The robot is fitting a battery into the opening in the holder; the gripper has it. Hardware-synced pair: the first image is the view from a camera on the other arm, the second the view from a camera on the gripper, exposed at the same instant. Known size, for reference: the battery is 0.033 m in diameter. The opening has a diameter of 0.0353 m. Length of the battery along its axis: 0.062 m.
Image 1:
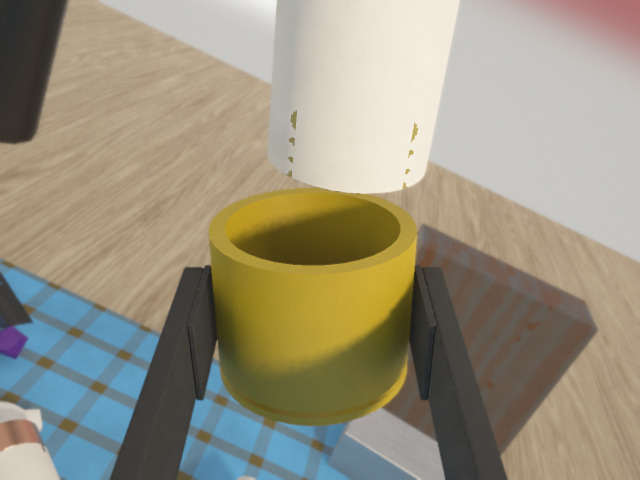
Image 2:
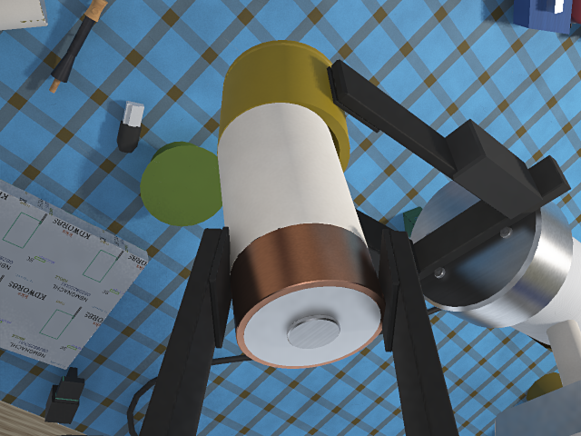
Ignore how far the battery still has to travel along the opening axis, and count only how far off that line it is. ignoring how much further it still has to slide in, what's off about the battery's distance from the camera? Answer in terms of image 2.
it's too close

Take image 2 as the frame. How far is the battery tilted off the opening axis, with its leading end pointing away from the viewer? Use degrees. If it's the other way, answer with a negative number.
1

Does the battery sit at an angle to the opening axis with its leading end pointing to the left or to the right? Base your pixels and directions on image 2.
left

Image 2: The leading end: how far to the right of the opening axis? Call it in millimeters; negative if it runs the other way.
-2.6

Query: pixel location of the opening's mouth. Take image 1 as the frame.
(312, 224)

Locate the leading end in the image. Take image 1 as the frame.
(346, 159)

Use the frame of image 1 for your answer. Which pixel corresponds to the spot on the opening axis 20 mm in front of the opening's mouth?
(312, 127)

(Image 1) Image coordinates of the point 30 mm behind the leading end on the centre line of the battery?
(365, 9)

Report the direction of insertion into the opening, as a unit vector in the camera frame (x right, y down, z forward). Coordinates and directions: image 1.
[0.00, 0.90, 0.43]

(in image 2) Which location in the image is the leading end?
(275, 150)

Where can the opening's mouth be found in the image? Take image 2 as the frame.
(283, 155)

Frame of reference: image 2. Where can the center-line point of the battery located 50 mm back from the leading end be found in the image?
(304, 288)

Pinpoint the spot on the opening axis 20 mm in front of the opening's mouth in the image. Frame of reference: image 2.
(285, 201)

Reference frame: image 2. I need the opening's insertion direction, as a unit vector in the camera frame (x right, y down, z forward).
[-0.03, -0.73, 0.68]

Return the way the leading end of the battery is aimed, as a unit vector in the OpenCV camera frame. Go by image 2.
[-0.15, -0.71, 0.69]

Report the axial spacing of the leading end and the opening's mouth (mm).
10.7 mm

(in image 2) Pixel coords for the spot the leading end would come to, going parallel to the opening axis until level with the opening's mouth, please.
(274, 127)

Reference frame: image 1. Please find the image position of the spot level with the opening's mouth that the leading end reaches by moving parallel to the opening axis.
(345, 206)
